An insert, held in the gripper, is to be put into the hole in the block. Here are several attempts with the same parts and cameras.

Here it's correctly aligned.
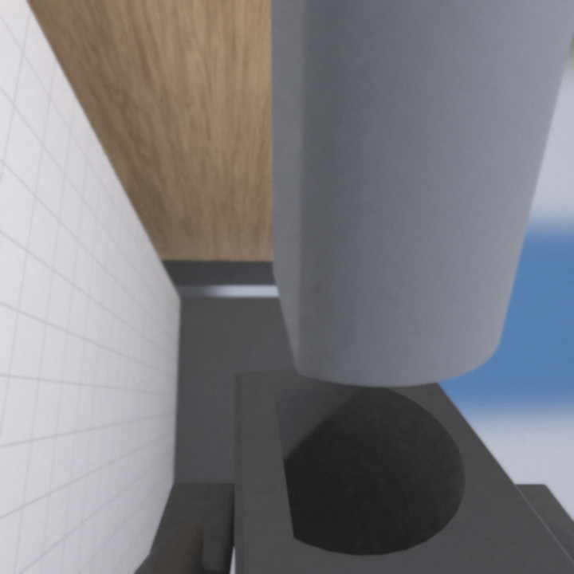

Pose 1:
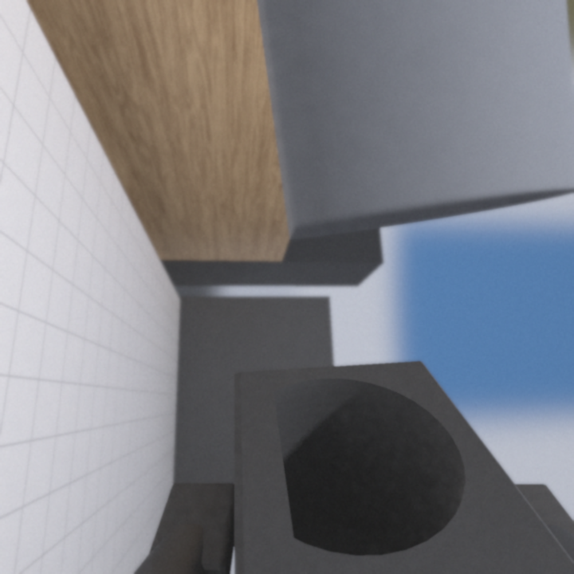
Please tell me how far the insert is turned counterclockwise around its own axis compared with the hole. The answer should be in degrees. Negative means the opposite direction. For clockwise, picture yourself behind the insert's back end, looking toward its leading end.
-5
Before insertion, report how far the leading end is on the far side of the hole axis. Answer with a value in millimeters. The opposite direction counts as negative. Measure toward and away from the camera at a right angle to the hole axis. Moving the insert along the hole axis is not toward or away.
-5.6
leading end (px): (382, 222)
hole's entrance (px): (345, 444)
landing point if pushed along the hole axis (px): (357, 476)
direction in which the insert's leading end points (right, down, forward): [0.14, 0.99, 0.08]

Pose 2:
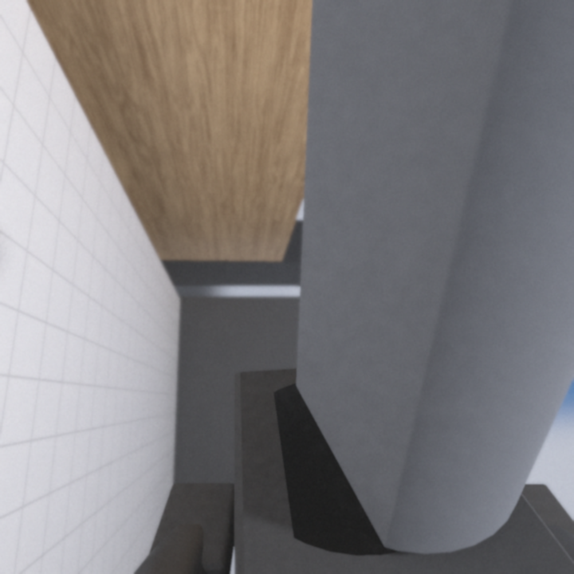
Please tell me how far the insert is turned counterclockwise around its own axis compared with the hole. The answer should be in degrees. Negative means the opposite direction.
13
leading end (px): (391, 432)
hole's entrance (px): (345, 444)
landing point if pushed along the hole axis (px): (388, 450)
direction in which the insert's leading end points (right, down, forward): [-0.02, 0.88, 0.47]

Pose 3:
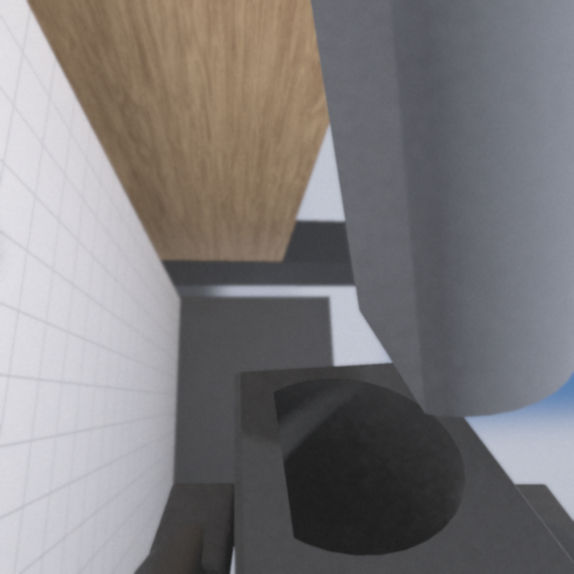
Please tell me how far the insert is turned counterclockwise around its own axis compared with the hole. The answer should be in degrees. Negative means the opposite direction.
1
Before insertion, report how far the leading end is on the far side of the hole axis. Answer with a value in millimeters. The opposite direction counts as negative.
12.1
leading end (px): (445, 336)
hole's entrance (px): (345, 444)
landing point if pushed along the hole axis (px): (431, 411)
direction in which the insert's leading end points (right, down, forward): [0.21, 0.88, 0.43]
